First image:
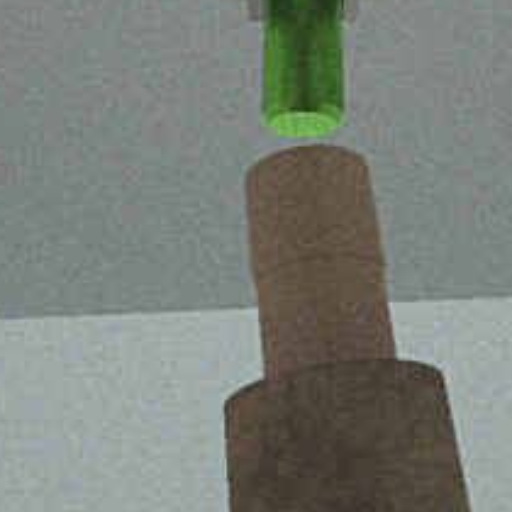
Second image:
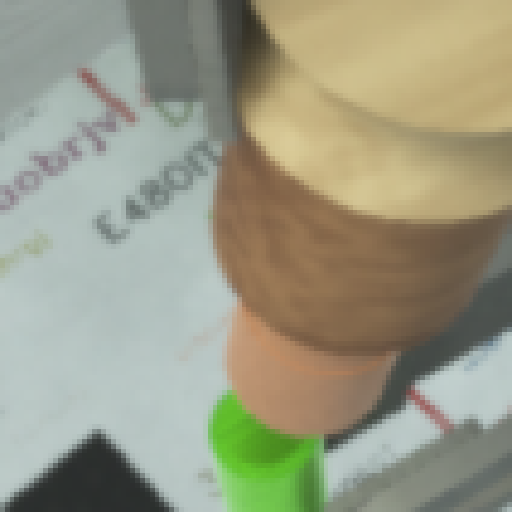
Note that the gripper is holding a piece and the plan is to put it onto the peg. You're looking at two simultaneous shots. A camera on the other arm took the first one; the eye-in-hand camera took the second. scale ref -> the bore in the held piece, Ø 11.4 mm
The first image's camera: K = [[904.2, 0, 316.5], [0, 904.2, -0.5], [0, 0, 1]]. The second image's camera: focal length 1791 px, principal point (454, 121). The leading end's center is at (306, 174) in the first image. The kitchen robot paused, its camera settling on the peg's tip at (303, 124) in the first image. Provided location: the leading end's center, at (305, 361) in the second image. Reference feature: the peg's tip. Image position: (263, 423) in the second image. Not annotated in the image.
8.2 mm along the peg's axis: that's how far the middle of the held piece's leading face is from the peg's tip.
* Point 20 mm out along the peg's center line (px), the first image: (303, 286)
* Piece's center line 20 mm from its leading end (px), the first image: (328, 346)
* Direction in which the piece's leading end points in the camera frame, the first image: [-0.12, -0.78, 0.62]
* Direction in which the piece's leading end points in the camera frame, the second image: [-0.21, 0.53, 0.82]
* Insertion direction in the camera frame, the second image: [-0.02, 0.55, 0.84]
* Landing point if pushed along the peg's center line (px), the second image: (310, 399)
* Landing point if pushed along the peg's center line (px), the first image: (306, 110)

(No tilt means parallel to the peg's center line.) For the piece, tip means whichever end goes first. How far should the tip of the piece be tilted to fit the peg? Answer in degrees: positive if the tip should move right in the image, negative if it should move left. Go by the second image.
+11.2°

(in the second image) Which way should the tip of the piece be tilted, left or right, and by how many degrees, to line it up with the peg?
Right, 11.2 degrees

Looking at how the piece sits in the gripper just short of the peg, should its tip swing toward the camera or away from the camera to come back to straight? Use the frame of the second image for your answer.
Its tip should swing 2.2° toward the camera.

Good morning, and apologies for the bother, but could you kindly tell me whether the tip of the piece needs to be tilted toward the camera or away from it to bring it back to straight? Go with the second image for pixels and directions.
Toward

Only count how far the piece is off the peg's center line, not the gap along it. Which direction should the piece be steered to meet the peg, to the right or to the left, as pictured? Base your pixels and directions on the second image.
It should be steered to the left.

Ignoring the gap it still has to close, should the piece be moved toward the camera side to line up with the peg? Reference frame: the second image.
Yes

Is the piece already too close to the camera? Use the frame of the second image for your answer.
No
